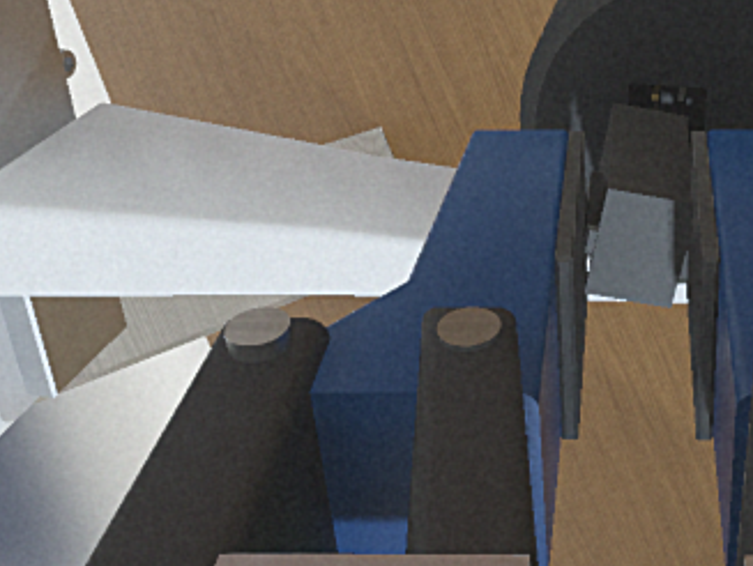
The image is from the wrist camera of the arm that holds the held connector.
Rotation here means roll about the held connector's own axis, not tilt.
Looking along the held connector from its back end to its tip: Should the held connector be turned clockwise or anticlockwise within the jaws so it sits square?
anticlockwise
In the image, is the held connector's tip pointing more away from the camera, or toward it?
away
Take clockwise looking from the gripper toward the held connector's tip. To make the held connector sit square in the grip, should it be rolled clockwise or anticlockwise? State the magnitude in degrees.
anticlockwise, 11.6°
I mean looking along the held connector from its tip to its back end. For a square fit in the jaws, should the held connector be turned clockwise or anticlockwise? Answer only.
clockwise
